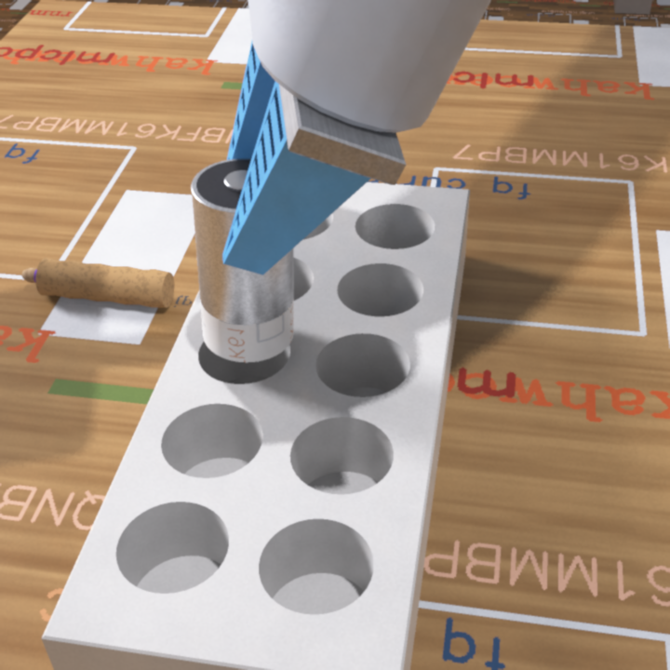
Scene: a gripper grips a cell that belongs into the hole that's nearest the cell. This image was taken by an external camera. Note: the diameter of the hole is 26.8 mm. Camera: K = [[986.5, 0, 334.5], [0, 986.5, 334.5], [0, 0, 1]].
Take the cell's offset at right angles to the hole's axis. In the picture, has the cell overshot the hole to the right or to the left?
It has overshot to the right.
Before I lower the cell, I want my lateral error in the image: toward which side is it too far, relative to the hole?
The right.
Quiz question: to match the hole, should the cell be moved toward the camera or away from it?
Toward it
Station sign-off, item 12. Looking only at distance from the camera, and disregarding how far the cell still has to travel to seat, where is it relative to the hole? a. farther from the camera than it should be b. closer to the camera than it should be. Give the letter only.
a
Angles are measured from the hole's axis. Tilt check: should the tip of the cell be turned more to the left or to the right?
right
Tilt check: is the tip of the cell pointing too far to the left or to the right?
left
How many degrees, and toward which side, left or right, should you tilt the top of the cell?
3 degrees, left
